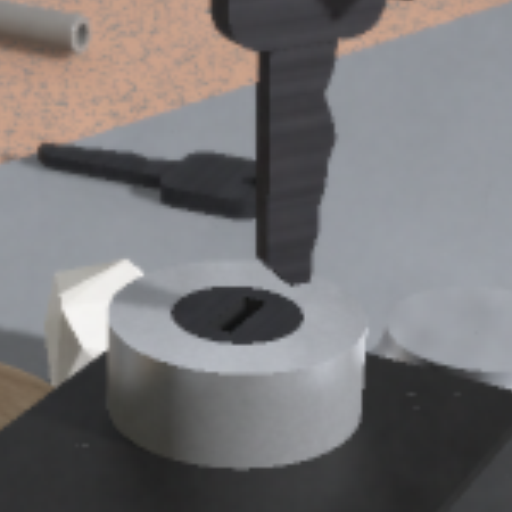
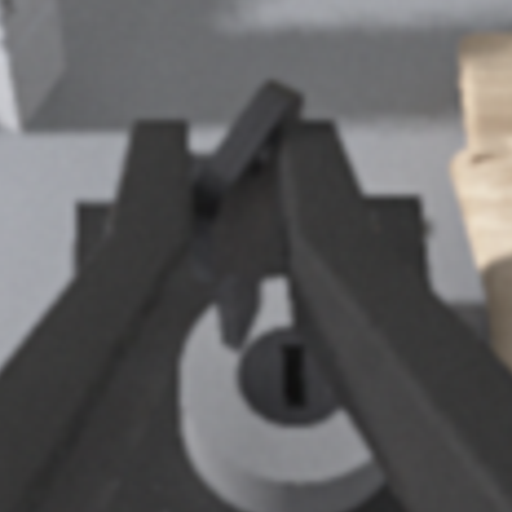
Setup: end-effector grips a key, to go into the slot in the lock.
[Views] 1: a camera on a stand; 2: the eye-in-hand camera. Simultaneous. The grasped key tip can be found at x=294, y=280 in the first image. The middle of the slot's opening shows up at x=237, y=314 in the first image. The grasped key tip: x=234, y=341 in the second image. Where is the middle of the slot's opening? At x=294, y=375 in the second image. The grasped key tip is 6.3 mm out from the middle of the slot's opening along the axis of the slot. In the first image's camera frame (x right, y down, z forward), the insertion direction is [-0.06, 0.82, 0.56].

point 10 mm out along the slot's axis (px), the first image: x=239, y=227
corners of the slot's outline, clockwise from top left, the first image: x=206, y=326, x=243, y=297, x=267, y=303, x=230, y=332
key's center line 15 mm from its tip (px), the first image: x=297, y=138
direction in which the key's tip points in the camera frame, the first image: [-0.04, 0.85, 0.53]
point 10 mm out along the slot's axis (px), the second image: x=296, y=334
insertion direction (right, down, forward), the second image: [0.04, 0.63, 0.77]
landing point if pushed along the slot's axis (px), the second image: x=234, y=367
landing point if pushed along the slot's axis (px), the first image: x=292, y=334
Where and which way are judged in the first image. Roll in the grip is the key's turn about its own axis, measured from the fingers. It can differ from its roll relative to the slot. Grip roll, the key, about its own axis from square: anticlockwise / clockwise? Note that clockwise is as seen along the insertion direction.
clockwise
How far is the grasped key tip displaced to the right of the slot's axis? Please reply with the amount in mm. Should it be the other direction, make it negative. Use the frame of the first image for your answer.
5.9
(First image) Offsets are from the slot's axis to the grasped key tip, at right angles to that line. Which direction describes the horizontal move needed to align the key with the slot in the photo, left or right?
Left
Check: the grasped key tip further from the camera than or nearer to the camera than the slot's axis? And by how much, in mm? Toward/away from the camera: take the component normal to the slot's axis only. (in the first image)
4.3 mm nearer
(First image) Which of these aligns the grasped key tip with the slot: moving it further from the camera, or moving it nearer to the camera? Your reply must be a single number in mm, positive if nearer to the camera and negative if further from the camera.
-4.3
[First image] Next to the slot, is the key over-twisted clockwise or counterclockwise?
clockwise
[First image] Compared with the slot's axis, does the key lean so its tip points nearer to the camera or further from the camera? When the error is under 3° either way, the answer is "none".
none
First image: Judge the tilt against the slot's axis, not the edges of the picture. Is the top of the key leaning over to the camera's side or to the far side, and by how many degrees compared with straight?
To the far side, 2 degrees.
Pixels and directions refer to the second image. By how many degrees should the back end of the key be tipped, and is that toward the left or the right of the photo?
2°, toward the left.
